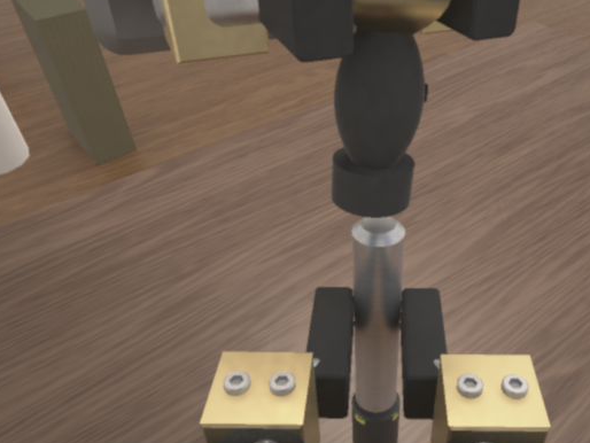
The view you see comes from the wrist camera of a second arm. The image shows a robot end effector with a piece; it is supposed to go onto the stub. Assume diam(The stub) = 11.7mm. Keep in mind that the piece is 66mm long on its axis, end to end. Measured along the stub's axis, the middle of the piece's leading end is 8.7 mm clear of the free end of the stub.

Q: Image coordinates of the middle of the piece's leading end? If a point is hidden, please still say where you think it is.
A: (370, 199)

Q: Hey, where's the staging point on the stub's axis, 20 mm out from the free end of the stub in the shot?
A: (379, 138)

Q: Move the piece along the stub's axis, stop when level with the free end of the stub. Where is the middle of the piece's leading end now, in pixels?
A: (370, 234)

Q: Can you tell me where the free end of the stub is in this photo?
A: (378, 223)

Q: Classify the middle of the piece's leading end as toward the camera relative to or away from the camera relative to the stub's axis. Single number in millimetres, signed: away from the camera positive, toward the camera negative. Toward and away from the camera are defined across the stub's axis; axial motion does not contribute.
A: -4

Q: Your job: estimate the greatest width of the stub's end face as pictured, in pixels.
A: 35

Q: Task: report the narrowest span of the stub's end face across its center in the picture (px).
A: 20

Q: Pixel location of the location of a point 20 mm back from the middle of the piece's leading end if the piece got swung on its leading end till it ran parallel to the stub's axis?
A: (370, 103)

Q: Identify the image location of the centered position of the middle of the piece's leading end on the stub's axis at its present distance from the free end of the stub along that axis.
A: (379, 189)

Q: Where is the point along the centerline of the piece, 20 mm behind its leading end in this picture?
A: (378, 100)

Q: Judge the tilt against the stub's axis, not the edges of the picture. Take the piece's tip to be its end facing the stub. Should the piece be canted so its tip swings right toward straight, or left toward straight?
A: Right

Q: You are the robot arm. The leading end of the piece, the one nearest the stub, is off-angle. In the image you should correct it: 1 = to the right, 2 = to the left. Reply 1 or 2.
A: 1

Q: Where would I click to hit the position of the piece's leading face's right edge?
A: (409, 202)

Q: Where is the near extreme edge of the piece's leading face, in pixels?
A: (370, 218)

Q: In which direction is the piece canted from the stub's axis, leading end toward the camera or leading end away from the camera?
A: toward

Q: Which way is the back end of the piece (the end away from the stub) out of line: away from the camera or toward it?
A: Away from the camera

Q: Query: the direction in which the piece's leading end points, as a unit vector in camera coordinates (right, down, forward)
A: [-0.09, 0.83, 0.56]
